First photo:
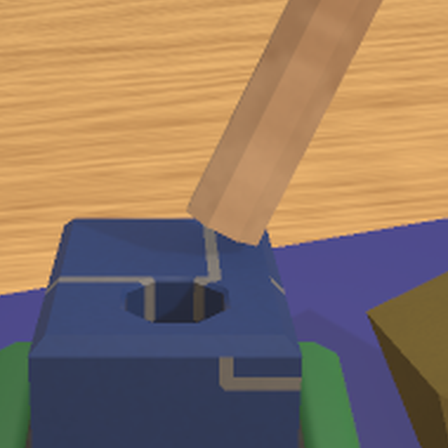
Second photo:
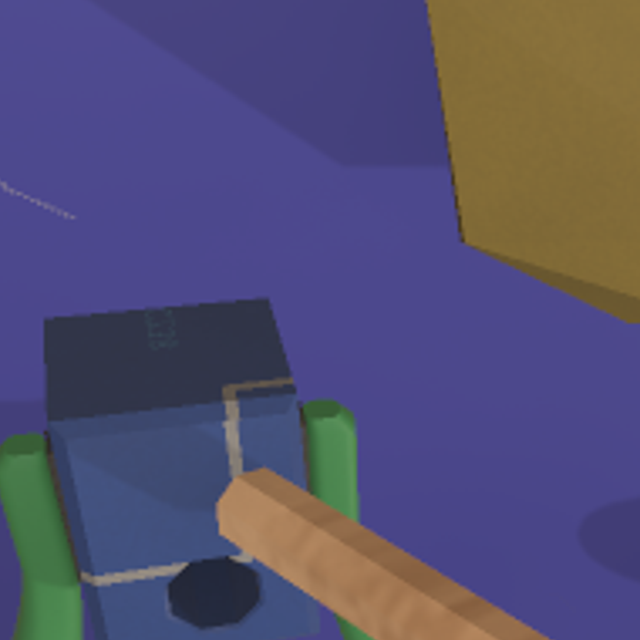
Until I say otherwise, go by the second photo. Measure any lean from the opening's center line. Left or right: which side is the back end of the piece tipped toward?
Right

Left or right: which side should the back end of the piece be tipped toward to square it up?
Left

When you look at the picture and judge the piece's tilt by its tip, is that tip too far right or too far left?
The tip is too far left.

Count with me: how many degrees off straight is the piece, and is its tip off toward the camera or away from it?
6 degrees, away from the camera.

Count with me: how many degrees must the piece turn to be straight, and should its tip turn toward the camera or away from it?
6 degrees, toward the camera.

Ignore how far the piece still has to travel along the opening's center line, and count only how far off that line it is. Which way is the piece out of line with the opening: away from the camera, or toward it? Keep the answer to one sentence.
It is out of line toward the camera.

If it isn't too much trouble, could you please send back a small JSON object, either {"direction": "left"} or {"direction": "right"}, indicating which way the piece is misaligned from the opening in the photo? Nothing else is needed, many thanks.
{"direction": "right"}

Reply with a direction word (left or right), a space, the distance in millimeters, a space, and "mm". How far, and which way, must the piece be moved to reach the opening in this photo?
left 5.2 mm

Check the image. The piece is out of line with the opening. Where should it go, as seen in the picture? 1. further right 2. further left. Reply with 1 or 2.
2
